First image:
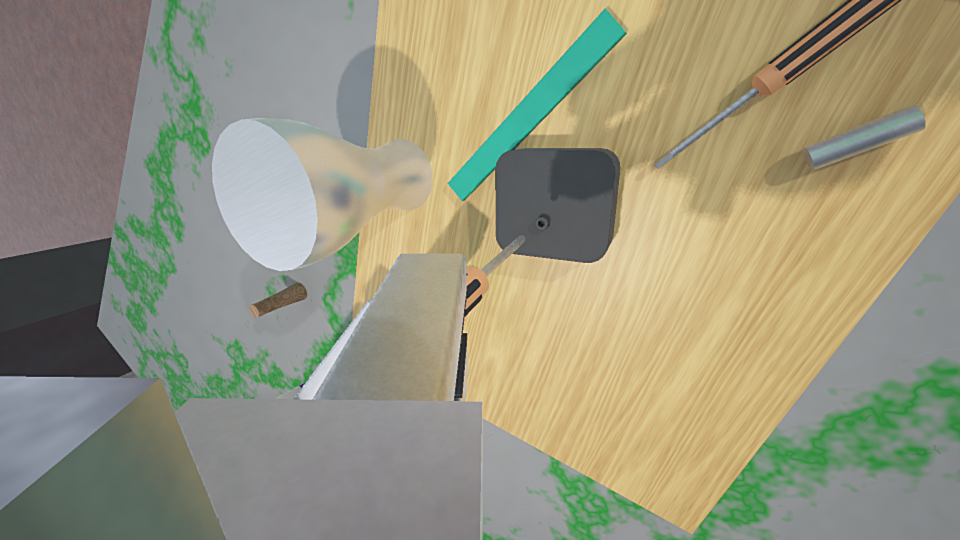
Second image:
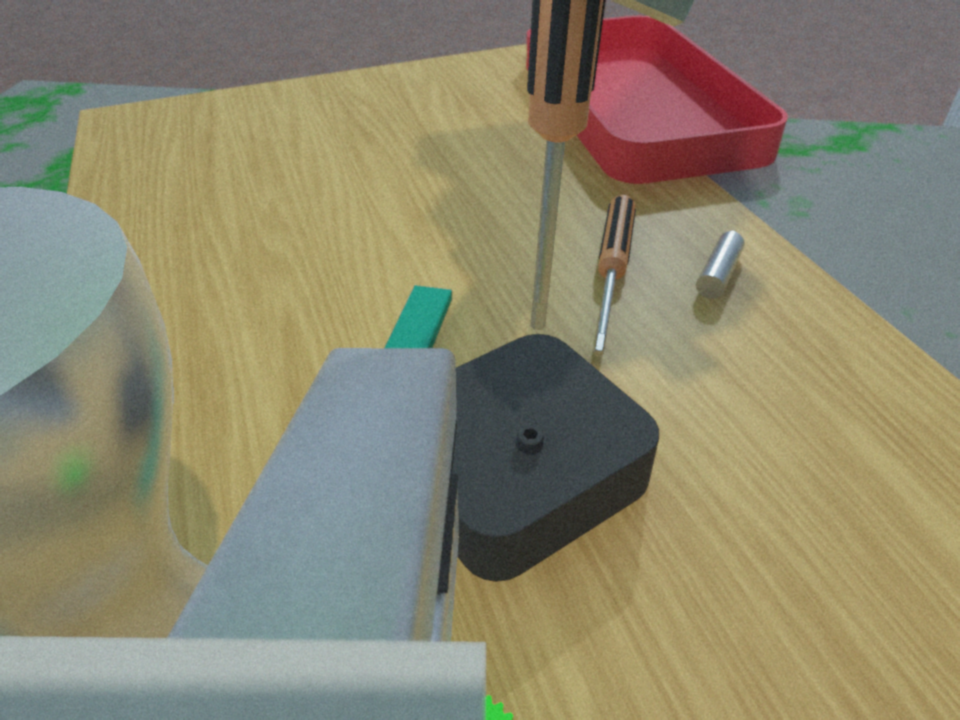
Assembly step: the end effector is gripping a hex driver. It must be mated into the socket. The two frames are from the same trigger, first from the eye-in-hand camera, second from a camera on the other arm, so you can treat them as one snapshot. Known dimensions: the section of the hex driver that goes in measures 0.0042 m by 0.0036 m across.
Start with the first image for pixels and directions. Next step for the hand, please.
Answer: Swing the hex driver's tail end 3° toward the top of the picture, pivoting on its tip. Twist it 2° counterclockwise, as seen from its tail end. Shift the hex driver 2 mm left and 1 mm toward the bottom of the picture. Then slide it straight in.
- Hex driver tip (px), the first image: (522, 238)
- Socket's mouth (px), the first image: (541, 223)
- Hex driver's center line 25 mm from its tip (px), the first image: (505, 254)
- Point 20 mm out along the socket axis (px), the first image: (531, 231)
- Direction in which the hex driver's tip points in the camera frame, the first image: [0.42, -0.35, 0.84]
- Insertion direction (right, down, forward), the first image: [0.43, -0.31, 0.85]
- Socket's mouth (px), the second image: (530, 433)
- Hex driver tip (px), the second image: (537, 326)
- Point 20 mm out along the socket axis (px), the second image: (532, 388)
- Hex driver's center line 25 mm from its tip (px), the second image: (545, 251)
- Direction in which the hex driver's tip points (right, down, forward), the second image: [-0.01, 0.71, 0.70]
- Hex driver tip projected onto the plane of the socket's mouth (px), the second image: (533, 428)
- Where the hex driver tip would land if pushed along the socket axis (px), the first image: (544, 222)
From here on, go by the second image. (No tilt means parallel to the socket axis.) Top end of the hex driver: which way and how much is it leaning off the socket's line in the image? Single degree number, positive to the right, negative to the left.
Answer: 2°
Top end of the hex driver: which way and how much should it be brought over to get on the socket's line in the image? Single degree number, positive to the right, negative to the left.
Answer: -2°
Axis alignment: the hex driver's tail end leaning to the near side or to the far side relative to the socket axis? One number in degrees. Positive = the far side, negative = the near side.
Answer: -2
